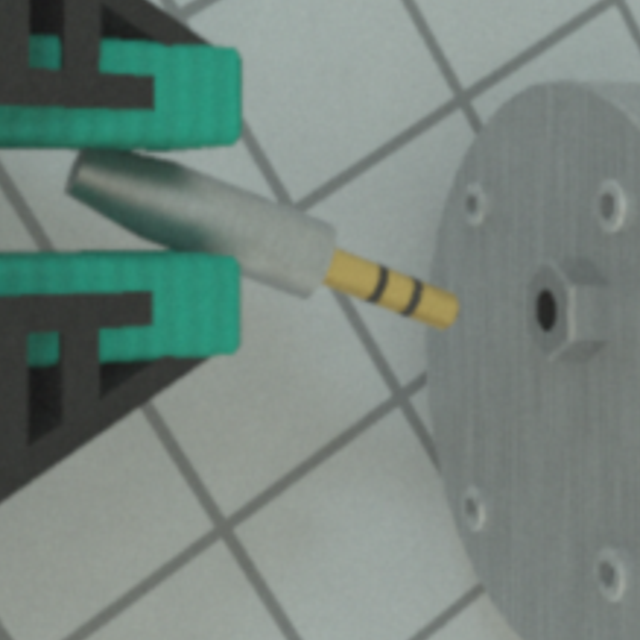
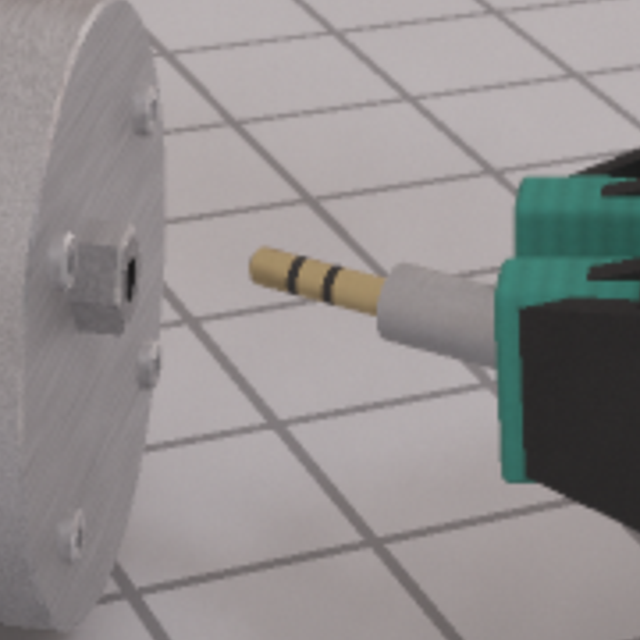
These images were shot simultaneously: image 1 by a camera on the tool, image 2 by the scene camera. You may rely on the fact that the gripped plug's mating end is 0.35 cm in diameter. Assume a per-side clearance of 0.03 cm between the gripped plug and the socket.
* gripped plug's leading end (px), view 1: (452, 313)
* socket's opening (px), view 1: (546, 310)
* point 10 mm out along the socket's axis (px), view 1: (451, 313)
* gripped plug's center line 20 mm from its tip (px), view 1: (254, 237)
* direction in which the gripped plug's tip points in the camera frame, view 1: [0.87, 0.36, 0.34]
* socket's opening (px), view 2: (130, 279)
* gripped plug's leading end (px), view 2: (255, 264)
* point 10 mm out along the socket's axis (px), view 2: (240, 290)
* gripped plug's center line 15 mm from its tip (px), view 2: (405, 304)
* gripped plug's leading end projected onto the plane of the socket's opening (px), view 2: (128, 252)
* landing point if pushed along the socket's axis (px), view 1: (561, 310)
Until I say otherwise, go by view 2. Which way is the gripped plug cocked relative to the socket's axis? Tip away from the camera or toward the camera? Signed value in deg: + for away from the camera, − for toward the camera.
19
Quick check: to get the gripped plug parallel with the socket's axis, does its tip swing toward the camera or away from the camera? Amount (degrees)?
19° toward
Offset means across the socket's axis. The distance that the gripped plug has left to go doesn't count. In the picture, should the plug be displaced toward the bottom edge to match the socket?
Yes
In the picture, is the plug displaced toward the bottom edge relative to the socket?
No
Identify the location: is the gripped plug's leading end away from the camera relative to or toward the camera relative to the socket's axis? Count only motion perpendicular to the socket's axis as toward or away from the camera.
toward
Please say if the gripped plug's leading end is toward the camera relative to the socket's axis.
yes
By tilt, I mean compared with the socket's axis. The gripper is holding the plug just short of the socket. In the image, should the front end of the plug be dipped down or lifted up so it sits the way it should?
down
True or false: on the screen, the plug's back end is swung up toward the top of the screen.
False
